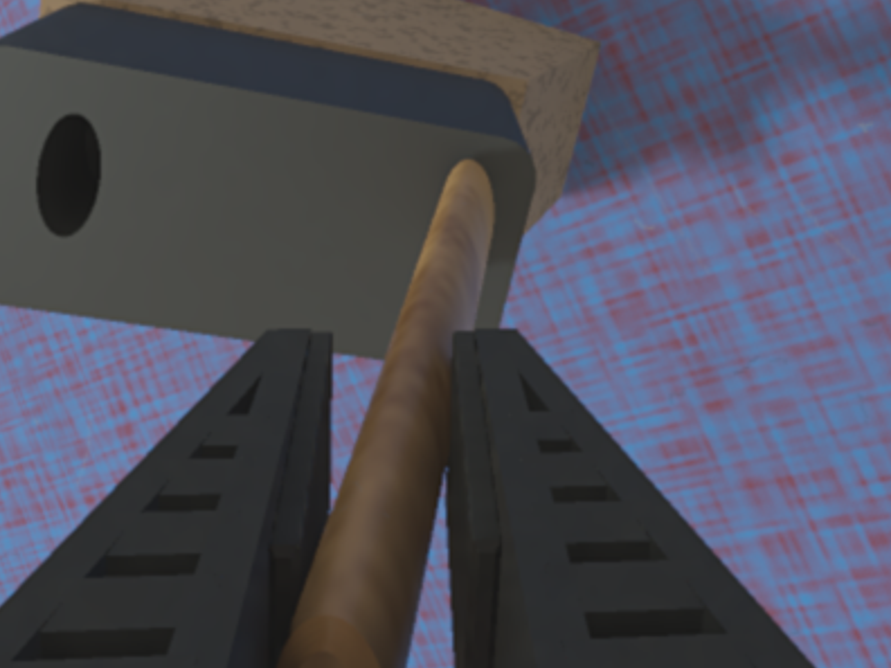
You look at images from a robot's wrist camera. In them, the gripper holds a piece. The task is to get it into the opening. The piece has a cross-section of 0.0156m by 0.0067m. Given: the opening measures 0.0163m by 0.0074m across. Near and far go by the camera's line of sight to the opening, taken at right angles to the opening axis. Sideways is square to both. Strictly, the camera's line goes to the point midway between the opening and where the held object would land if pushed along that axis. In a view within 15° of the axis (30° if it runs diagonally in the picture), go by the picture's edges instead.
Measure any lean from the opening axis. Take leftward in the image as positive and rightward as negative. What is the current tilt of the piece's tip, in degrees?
-10°
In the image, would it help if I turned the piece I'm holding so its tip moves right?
No
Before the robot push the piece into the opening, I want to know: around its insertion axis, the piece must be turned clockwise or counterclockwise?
Clockwise
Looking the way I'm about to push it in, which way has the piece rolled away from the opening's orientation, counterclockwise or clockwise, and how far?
Counterclockwise, 10°.
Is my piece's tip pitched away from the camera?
No.
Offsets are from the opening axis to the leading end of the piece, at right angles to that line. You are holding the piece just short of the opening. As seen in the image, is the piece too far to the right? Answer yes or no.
Yes
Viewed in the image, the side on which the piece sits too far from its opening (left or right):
Right
